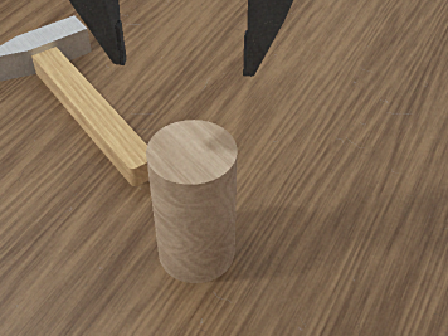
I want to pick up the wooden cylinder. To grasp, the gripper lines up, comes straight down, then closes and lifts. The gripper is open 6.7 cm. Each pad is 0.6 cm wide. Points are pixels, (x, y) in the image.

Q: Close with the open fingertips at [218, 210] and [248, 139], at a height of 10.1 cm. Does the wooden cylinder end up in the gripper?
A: No
